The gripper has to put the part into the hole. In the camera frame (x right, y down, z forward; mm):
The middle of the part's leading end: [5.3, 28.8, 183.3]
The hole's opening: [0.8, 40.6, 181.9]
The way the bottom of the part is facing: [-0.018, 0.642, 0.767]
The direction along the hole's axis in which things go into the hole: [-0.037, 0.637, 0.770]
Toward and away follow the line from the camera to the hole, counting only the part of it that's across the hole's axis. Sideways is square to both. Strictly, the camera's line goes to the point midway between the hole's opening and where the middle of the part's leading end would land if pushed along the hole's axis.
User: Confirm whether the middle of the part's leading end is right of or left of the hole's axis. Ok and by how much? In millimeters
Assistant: right, 3.2 mm
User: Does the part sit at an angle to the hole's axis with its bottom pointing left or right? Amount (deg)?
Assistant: right, 1°
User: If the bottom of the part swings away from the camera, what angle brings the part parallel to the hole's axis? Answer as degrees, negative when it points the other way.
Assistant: 0
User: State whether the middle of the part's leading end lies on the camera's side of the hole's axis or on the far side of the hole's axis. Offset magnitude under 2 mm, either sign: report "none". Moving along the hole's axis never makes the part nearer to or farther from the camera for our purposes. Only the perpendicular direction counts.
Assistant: far side
